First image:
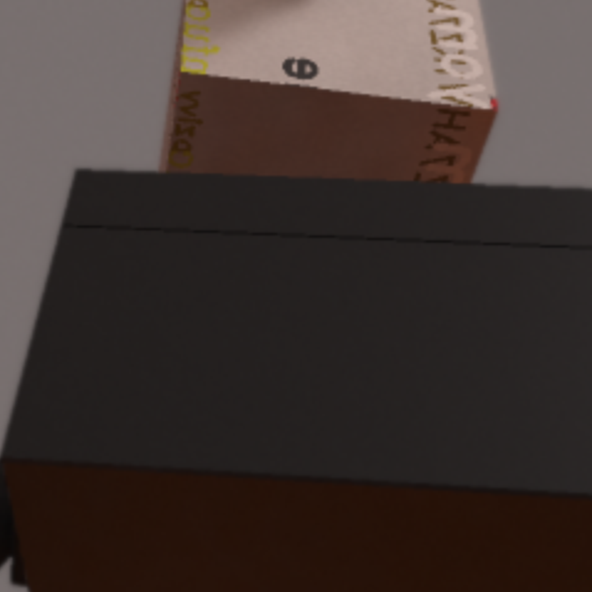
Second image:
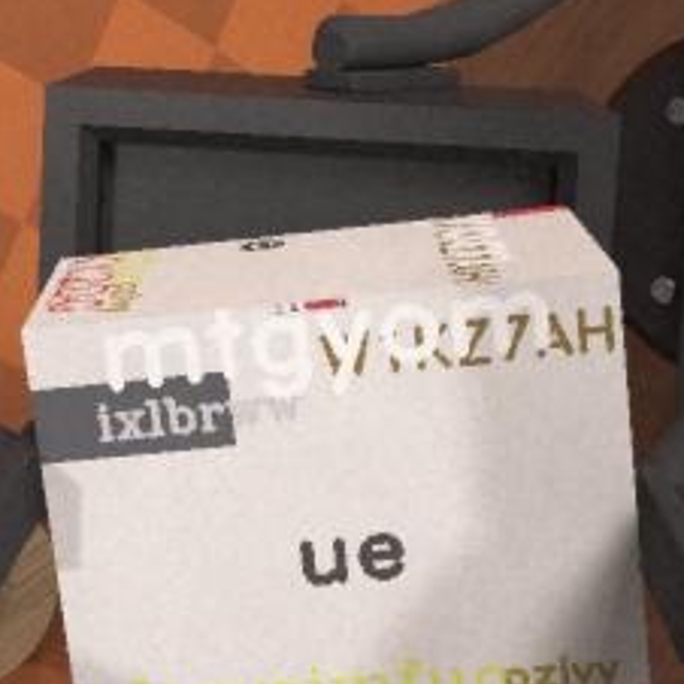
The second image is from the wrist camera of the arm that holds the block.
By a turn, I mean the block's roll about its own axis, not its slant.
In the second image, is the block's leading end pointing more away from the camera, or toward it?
Away
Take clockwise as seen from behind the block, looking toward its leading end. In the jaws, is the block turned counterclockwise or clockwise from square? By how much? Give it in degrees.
Counterclockwise, 9°
